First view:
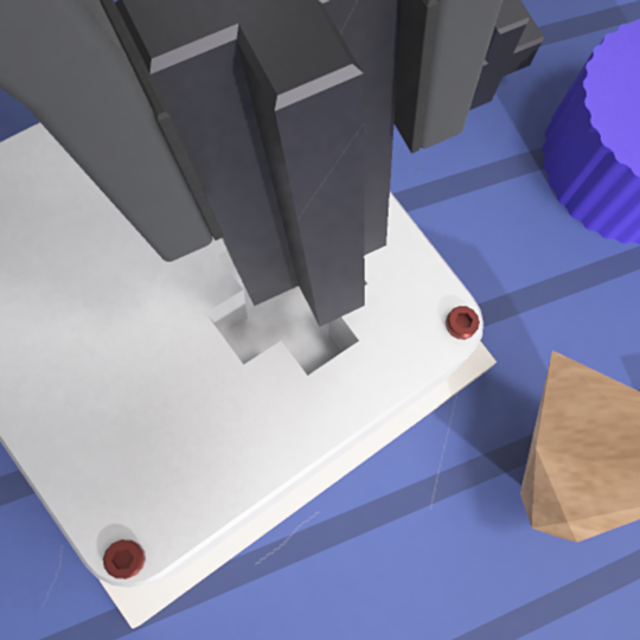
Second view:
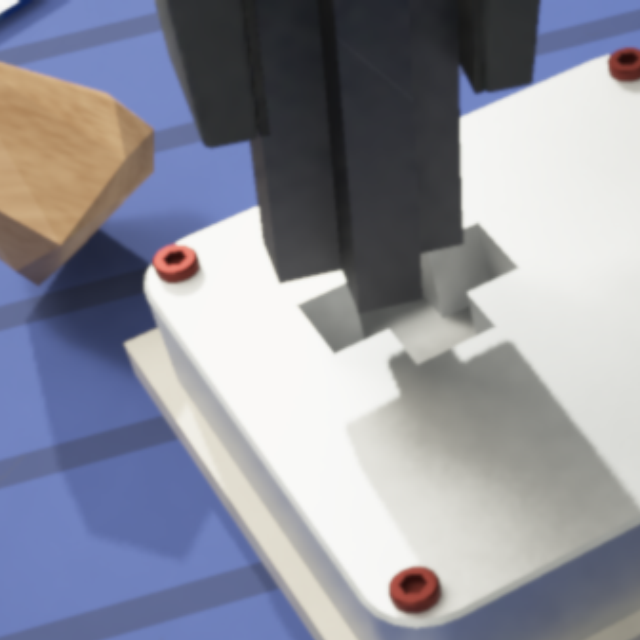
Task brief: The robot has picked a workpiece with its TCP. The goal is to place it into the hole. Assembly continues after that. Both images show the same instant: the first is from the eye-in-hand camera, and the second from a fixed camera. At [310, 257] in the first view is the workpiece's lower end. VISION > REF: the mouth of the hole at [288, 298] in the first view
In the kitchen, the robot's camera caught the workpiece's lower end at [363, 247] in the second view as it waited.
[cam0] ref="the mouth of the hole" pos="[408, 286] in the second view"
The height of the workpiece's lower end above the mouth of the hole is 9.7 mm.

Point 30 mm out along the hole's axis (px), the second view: [364, 102]
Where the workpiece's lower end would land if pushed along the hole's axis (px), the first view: [308, 282]
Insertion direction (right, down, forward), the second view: [0.06, 0.65, 0.75]

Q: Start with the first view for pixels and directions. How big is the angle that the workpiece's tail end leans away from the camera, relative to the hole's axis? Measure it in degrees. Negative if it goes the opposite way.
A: 0

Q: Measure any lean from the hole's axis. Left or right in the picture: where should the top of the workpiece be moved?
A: Right

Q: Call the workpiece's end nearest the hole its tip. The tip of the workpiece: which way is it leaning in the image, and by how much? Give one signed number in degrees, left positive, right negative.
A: -8°
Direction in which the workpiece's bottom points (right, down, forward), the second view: [-0.07, 0.64, 0.76]

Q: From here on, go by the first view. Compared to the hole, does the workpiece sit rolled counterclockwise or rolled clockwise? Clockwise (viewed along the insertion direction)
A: Clockwise

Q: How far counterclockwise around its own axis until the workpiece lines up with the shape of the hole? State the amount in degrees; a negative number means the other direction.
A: 11

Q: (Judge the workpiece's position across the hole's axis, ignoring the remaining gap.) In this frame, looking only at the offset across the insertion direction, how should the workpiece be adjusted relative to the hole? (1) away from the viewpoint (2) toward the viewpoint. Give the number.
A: 2
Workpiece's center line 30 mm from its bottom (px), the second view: [349, 55]
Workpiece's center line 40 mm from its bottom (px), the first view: [274, 62]

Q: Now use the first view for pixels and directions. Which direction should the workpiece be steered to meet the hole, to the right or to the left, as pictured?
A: It should be steered to the left.

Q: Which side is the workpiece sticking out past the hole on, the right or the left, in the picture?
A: right
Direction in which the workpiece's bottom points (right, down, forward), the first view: [0.00, 0.21, 0.98]
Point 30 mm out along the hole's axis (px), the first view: [290, 203]
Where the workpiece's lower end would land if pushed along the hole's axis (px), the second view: [377, 303]

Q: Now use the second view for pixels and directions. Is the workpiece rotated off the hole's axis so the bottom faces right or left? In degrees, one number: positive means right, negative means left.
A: -7

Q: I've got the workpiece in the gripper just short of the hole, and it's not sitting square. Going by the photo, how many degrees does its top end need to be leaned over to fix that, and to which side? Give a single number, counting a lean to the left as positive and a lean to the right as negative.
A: 7°
